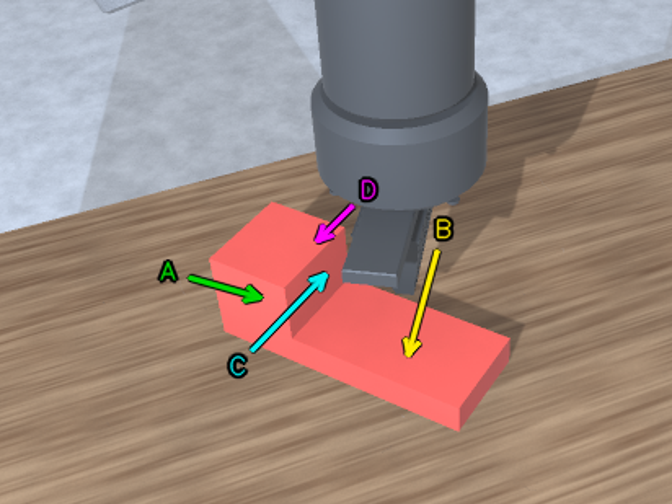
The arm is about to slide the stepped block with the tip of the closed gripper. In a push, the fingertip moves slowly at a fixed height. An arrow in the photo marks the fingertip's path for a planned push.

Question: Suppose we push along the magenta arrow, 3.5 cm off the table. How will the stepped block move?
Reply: It slides, and turns counterclockwise by about 10° (seen from above).
